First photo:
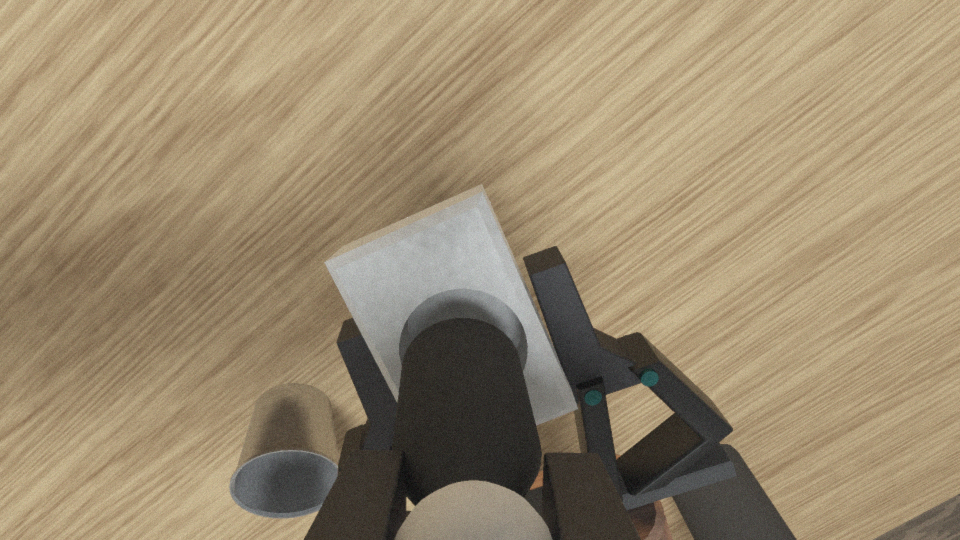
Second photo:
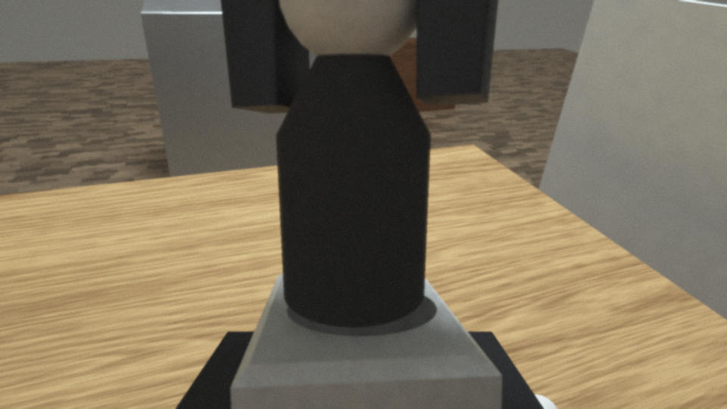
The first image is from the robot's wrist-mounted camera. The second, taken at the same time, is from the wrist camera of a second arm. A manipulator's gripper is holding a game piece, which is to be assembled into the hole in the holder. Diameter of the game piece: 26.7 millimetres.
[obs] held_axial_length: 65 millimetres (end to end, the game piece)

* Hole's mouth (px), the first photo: (463, 350)
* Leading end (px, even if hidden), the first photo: (461, 370)
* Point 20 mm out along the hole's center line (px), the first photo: (460, 388)
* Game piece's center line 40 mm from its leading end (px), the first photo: (469, 500)
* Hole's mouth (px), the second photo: (361, 306)
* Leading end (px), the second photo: (354, 292)
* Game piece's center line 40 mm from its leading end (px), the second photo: (353, 75)
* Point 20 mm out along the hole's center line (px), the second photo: (360, 206)
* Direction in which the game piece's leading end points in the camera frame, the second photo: [0.00, 0.97, 0.26]
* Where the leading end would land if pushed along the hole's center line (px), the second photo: (354, 311)
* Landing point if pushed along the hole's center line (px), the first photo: (461, 363)
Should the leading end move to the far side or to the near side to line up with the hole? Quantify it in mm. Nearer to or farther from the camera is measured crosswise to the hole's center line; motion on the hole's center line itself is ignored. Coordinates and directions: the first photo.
Near side, 3.2 mm
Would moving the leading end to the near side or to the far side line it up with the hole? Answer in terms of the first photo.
Near side
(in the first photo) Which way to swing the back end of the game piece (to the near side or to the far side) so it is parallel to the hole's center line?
Near side
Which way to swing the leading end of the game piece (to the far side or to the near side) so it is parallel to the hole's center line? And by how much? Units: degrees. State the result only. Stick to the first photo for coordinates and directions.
Far side, 8°
